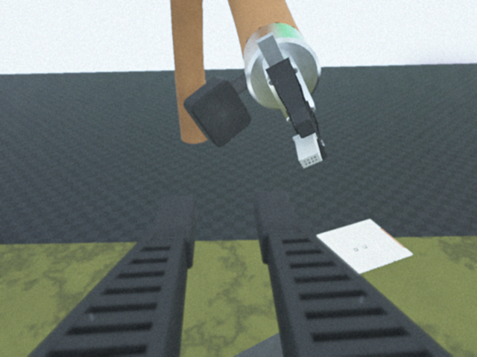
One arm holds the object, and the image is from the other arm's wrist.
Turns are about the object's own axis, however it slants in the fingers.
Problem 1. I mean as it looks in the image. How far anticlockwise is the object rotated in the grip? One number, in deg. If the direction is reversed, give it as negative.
2
